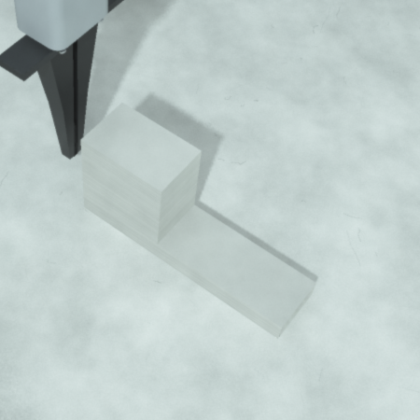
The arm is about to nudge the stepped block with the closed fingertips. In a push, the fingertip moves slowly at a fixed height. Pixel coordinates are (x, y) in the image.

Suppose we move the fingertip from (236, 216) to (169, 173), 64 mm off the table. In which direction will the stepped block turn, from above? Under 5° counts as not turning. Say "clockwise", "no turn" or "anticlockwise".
no turn
